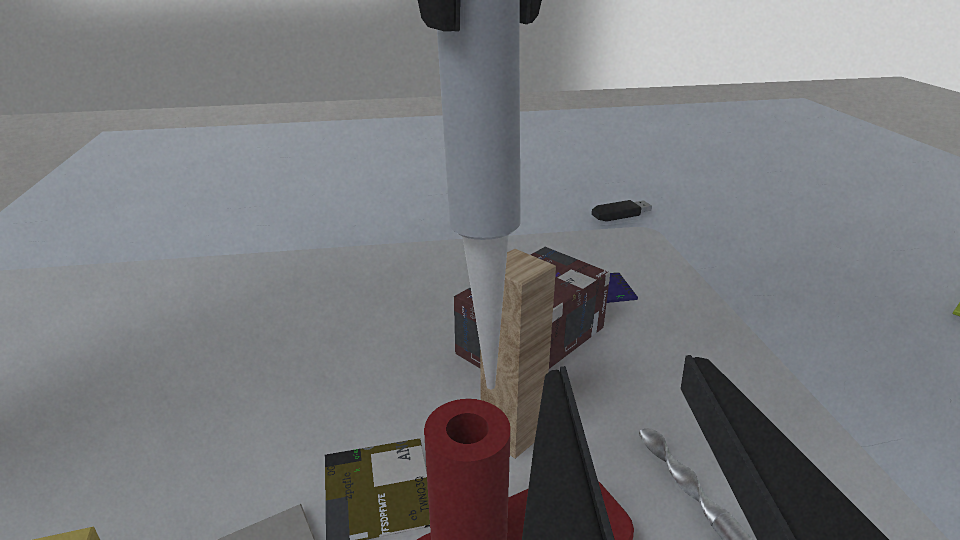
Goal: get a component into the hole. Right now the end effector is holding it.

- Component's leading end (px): [491, 386]
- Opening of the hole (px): [467, 428]
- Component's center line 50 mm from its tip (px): [485, 226]
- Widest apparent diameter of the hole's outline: 43 px
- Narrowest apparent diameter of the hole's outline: 31 px
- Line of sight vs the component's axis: 51°
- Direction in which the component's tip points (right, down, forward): [0.04, 0.88, 0.47]
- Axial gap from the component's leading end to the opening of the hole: 12.2 mm
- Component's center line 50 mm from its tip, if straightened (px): [492, 228]
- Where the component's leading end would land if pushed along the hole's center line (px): [490, 418]
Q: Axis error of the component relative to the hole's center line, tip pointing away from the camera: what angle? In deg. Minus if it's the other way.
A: -2
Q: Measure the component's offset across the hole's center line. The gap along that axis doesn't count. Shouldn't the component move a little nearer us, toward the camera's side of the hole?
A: Yes
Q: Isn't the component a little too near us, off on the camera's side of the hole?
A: No
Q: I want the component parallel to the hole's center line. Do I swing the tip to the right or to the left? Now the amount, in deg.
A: Left, 2°
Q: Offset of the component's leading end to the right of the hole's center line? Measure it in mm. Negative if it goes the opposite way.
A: 6.8
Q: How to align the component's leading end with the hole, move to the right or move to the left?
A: Left
